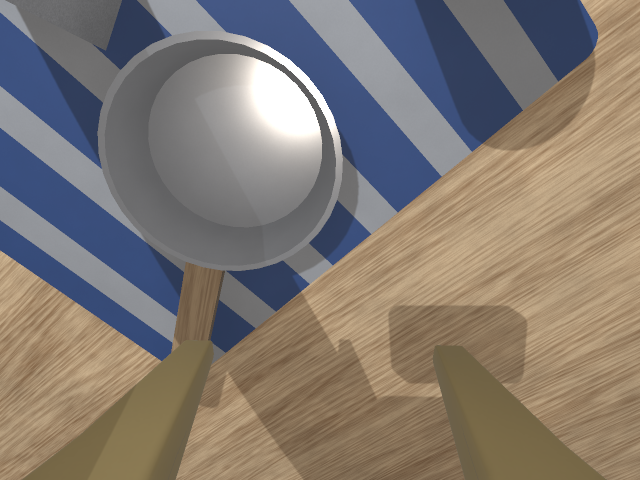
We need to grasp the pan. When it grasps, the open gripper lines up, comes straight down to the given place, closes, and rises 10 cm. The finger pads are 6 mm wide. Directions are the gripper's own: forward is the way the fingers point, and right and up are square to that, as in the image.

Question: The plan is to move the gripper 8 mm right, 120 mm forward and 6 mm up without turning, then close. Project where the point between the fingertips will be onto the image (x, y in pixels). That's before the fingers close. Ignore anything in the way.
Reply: (341, 181)

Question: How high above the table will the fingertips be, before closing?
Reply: 44 mm

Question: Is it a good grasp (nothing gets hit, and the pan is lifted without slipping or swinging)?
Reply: No.
